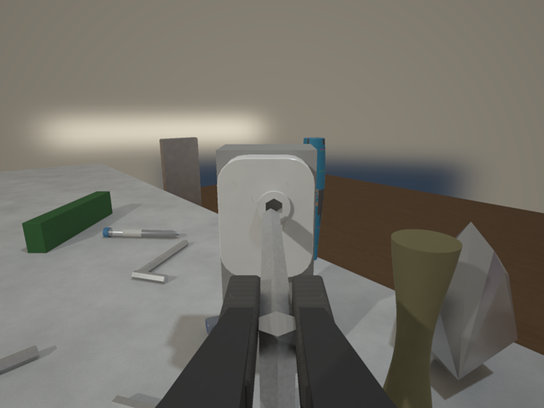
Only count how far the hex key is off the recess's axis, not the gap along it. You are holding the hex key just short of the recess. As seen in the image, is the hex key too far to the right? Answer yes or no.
No

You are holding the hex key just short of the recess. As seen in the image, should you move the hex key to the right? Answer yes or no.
Yes

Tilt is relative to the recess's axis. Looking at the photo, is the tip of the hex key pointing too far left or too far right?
It's pointing too far left.

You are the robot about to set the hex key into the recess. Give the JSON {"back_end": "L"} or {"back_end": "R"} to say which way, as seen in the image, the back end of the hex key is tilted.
{"back_end": "R"}

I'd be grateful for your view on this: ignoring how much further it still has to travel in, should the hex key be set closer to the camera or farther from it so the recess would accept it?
closer

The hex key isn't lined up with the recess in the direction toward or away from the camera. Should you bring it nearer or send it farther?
Nearer

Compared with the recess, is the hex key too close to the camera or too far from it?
Too far
